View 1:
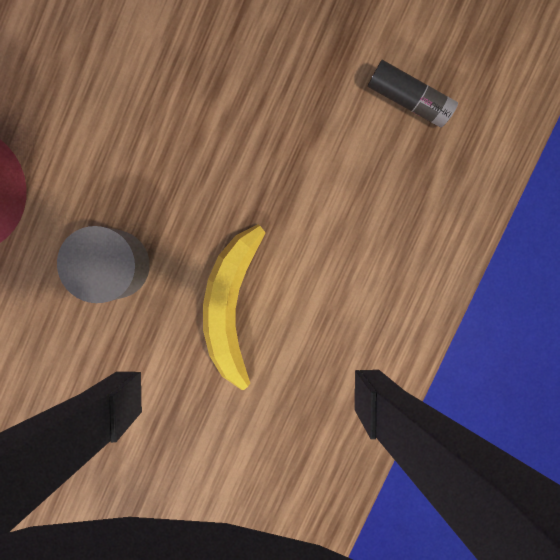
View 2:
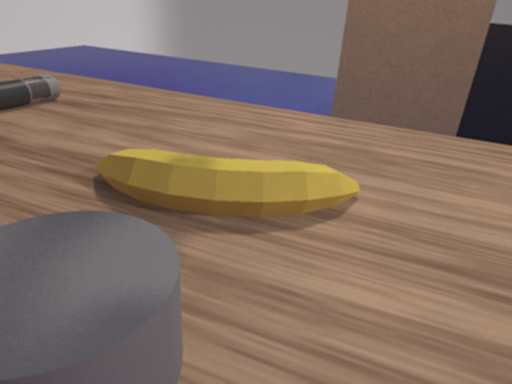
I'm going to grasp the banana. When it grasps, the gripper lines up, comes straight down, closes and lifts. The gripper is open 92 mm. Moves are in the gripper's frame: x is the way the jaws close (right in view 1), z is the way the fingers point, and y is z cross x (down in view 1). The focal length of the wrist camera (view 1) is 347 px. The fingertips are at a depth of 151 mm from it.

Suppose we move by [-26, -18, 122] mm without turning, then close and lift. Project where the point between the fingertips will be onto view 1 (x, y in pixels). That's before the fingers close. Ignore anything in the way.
[225, 309]

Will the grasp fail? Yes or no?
Yes
